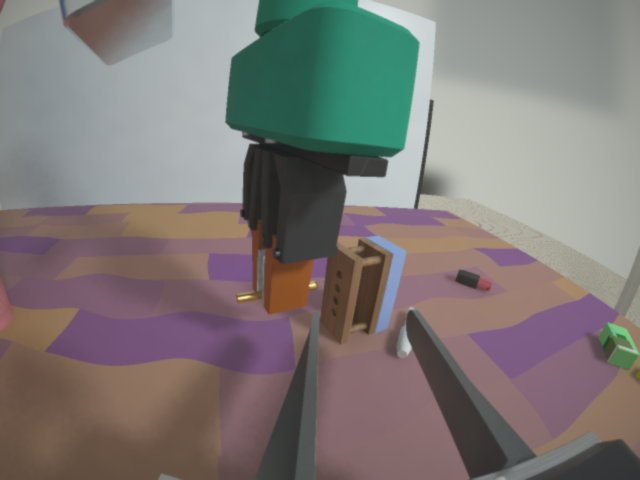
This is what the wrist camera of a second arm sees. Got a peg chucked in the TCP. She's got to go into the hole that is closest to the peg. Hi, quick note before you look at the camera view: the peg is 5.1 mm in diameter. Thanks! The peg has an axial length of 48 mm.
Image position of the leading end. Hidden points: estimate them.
(317, 284)
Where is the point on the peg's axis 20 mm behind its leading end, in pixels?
(285, 290)
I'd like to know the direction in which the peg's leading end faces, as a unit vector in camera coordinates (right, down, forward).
[0.87, -0.10, 0.48]
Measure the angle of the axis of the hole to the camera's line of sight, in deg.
58
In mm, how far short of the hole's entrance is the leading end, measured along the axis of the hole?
16.8 mm
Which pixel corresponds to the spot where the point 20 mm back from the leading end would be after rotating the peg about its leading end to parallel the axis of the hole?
(286, 290)
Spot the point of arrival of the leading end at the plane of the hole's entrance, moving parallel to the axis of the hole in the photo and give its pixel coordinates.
(340, 279)
